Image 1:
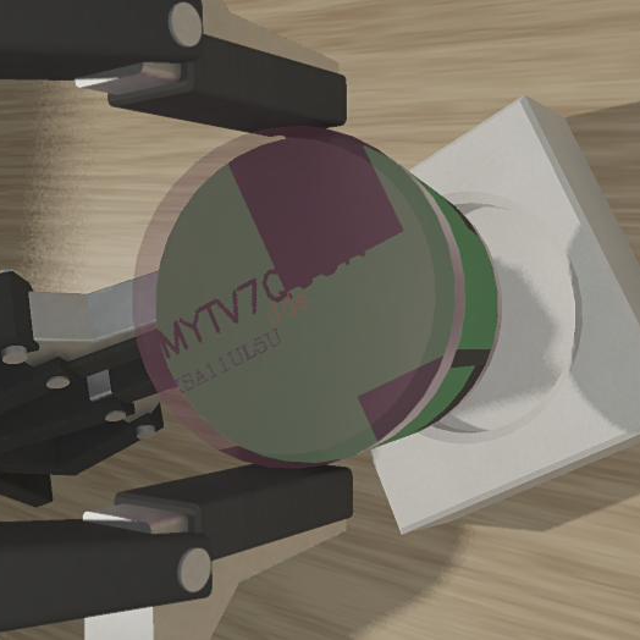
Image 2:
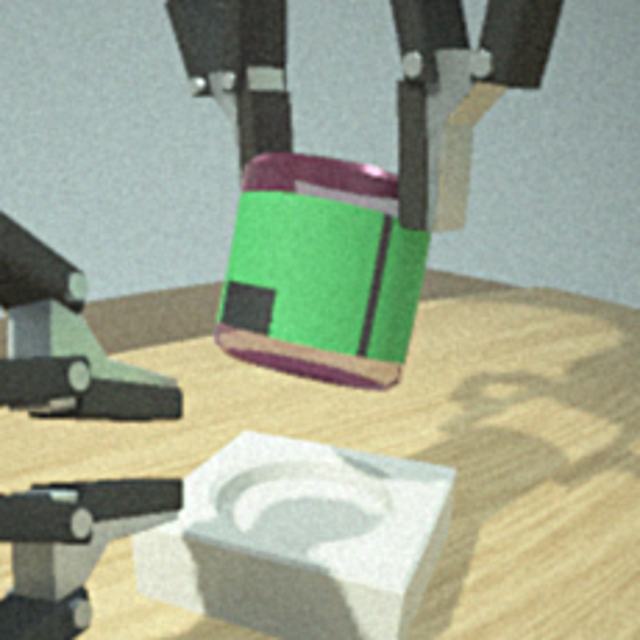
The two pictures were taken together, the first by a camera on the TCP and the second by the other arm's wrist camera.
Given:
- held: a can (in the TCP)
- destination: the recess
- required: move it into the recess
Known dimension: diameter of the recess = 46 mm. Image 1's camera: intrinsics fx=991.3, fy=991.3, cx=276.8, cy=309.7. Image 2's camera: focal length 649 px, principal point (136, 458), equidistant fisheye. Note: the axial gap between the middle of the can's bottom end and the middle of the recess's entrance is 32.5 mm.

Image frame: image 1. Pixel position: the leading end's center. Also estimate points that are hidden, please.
(371, 308)
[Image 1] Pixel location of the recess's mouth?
(458, 317)
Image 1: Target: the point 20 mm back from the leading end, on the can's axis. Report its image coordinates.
(337, 303)
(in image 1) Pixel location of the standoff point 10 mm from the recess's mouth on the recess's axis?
(434, 314)
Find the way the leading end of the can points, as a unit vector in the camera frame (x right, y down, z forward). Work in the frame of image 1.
[0.35, 0.04, 0.94]
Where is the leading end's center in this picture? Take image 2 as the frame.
(305, 368)
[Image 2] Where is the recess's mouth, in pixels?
(305, 491)
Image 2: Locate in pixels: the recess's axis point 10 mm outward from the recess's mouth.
(306, 455)
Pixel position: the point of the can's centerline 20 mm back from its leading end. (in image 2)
(323, 284)
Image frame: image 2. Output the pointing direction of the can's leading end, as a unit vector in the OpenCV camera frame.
[-0.16, 0.94, 0.29]
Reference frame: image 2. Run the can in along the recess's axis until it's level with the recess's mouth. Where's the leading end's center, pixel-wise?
(304, 491)
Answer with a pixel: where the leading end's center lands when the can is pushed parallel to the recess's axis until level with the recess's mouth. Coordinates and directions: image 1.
(456, 317)
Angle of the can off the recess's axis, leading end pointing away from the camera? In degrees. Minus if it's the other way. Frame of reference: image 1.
+16
